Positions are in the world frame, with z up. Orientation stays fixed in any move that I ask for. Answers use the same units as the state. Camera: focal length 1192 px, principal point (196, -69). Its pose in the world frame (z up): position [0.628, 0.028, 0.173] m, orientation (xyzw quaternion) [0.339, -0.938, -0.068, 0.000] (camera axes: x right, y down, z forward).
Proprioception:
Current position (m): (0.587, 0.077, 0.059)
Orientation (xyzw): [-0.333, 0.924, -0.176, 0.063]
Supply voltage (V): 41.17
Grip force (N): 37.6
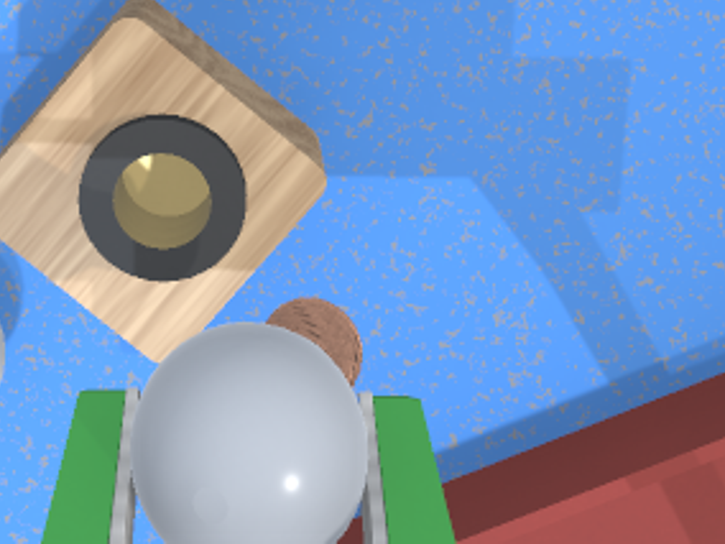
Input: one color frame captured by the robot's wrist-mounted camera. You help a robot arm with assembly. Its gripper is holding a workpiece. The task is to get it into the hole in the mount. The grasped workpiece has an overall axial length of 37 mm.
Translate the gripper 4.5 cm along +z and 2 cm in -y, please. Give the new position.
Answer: (0.587, 0.057, 0.104)
